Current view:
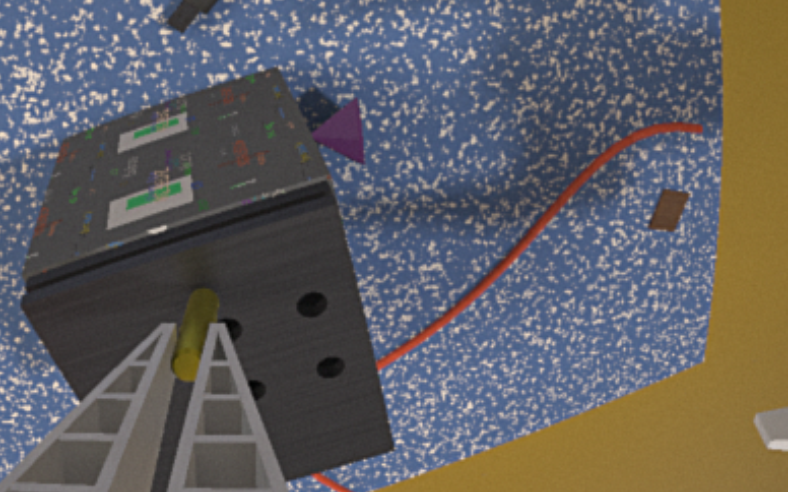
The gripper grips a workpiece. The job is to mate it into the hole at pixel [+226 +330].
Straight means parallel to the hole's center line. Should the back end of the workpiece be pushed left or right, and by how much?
Right, 7°

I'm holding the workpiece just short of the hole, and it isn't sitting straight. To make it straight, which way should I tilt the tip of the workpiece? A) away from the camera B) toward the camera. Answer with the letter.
B

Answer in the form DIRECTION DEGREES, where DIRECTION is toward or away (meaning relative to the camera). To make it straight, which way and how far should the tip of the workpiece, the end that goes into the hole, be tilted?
toward 15

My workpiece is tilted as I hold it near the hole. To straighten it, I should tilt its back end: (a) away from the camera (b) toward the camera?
a

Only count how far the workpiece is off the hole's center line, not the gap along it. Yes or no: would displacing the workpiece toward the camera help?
No

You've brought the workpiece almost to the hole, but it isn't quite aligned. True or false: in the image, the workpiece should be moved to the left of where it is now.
False

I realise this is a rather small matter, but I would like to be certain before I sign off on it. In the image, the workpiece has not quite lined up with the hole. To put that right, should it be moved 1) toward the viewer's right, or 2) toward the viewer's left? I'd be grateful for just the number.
1

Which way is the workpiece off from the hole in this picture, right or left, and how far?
Left, 6 mm
